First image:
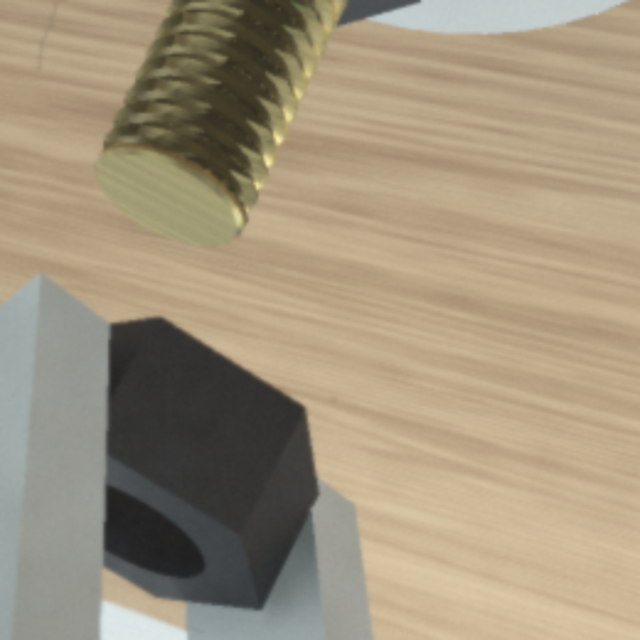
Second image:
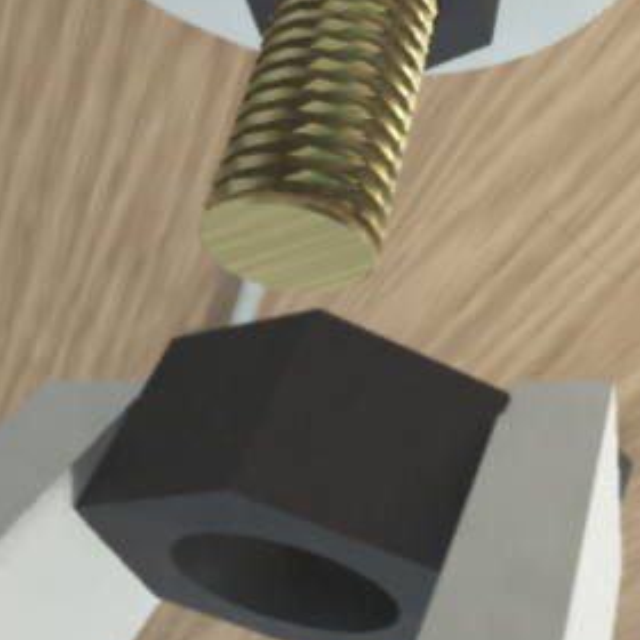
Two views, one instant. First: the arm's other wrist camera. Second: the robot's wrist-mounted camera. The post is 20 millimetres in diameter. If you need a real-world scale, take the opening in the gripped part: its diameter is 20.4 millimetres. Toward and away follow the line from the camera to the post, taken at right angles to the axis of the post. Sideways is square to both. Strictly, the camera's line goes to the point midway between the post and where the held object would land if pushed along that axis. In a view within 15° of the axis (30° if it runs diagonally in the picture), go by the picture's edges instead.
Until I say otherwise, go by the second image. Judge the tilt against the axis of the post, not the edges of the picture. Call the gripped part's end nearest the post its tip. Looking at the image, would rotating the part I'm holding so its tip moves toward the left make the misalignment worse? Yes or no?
No
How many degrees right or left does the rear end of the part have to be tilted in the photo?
10° right.
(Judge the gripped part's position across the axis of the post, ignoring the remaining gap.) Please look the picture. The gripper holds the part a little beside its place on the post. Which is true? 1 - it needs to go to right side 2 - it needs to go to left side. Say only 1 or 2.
2
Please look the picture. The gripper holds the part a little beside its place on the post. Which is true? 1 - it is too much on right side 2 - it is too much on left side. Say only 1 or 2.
1
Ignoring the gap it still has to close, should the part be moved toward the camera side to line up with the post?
No
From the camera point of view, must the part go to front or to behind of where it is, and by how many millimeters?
To behind, 8 mm
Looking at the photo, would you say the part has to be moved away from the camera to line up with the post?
Yes
